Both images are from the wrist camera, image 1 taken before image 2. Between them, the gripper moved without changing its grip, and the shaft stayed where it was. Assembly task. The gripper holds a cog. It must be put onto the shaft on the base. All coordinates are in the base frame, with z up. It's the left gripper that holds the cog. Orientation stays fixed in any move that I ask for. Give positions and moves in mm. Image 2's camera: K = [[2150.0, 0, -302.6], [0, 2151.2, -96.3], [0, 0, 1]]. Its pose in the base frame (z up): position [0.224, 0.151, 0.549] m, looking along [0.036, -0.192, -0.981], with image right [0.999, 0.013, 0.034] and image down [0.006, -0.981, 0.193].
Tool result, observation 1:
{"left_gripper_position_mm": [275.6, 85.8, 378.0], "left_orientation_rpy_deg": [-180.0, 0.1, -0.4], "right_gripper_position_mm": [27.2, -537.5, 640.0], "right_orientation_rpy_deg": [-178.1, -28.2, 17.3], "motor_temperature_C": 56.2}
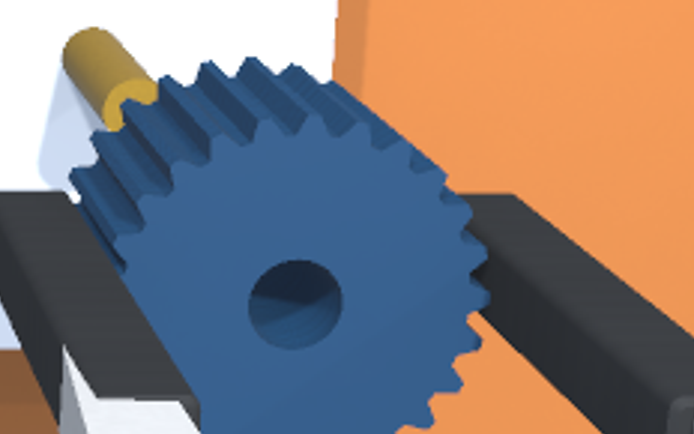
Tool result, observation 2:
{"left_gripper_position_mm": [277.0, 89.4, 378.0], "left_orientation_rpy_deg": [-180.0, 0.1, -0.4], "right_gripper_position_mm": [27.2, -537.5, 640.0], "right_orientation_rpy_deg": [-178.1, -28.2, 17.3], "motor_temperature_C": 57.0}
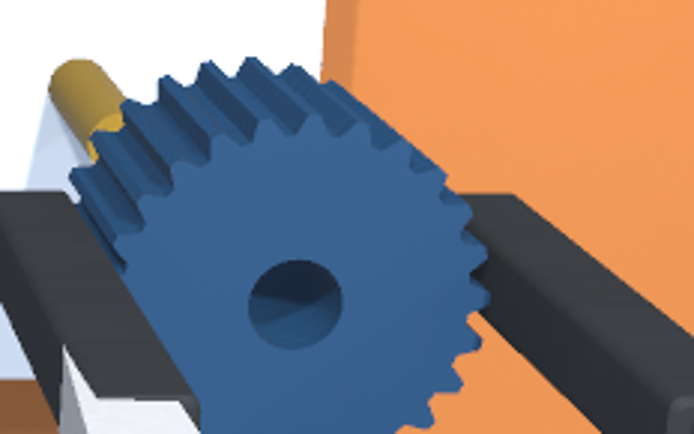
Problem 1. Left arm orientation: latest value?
[-180.0, 0.1, -0.4]
